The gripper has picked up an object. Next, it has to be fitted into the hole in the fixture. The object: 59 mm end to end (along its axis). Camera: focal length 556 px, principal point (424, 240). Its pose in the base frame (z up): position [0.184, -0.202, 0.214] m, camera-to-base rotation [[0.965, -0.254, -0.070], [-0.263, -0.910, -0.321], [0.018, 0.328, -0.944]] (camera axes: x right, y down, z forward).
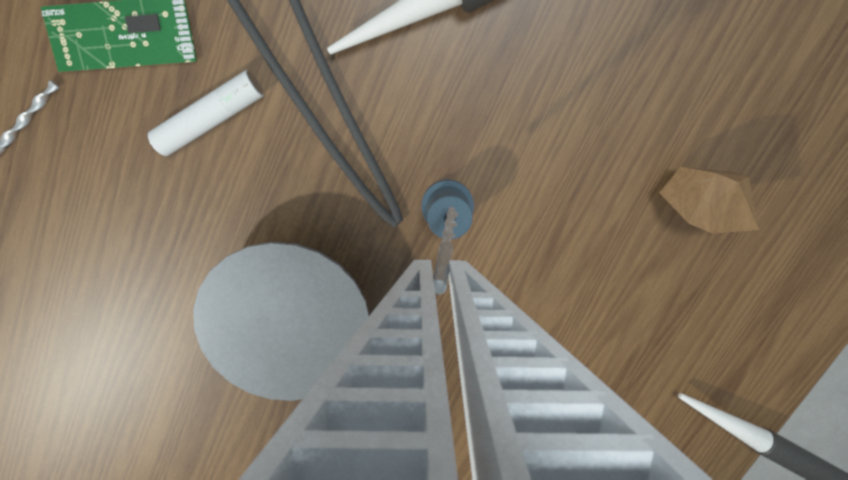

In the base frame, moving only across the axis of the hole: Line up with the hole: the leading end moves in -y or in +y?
-y

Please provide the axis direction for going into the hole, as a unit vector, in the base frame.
[0.00, 0.00, -1.00]

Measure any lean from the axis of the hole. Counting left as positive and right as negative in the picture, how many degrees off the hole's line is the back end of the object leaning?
7.8°

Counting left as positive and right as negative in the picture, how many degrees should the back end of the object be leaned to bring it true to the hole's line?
-7.8°

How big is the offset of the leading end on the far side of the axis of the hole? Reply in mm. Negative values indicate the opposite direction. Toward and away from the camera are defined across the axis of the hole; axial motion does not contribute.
-5.3

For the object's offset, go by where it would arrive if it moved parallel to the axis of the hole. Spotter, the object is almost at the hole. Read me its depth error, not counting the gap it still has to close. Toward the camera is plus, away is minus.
+5.3 mm

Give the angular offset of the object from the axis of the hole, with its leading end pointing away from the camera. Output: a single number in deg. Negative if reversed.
-0.7

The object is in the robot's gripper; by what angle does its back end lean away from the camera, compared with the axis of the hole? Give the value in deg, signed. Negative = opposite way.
0.7

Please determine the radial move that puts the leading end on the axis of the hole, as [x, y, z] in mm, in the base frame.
[-1.9, -5.2, 0.0]

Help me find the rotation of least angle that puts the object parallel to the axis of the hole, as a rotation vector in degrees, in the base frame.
[0, 8, 0]

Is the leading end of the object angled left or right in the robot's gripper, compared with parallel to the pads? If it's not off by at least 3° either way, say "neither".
right

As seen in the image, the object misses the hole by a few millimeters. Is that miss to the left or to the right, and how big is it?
To the right, 1.7 mm
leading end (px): (453, 211)
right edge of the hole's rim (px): (455, 217)
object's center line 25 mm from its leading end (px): (448, 237)
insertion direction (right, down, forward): [-0.02, -0.33, 0.94]
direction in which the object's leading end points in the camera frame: [0.11, -0.37, 0.92]
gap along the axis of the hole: 10.0 mm
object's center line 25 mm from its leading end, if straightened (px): (459, 234)
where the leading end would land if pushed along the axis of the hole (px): (451, 203)
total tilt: 7.8°
